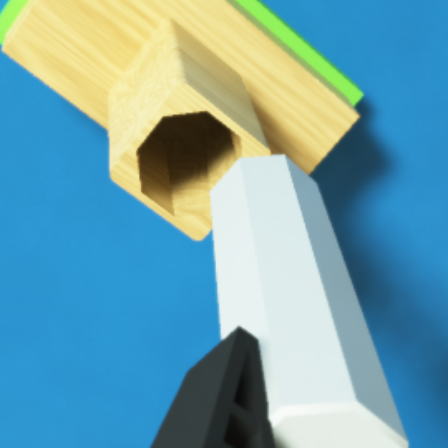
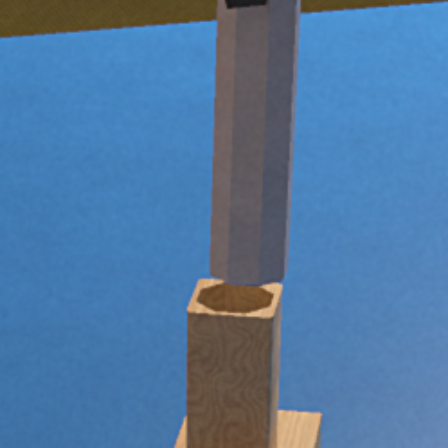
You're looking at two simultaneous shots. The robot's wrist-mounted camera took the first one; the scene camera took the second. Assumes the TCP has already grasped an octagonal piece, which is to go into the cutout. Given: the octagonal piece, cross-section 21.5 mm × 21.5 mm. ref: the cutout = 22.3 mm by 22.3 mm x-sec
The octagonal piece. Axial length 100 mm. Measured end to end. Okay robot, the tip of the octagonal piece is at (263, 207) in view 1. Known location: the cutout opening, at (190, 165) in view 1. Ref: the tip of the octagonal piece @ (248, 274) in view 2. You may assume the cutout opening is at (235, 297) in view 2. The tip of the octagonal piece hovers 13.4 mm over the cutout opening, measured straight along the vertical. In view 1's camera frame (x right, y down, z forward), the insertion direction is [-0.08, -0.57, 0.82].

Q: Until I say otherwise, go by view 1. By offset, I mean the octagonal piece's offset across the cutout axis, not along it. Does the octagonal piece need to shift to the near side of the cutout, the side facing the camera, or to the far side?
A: near

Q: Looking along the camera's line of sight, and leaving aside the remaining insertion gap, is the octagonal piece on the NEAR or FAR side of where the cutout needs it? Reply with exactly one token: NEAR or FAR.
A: FAR

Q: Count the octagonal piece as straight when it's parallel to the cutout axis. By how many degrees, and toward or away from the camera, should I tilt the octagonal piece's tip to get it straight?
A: 4 degrees, toward the camera.

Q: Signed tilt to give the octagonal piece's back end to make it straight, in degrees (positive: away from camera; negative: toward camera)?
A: +4°

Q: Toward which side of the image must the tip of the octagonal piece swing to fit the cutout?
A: Left

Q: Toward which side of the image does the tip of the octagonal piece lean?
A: Right
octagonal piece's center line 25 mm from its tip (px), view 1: (273, 253)
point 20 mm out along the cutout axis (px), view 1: (198, 201)
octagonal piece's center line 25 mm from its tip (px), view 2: (251, 190)
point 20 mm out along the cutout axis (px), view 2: (236, 234)
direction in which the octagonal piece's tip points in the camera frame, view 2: [-0.01, 0.91, 0.42]
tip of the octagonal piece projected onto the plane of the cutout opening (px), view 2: (247, 317)
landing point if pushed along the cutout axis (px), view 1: (255, 183)
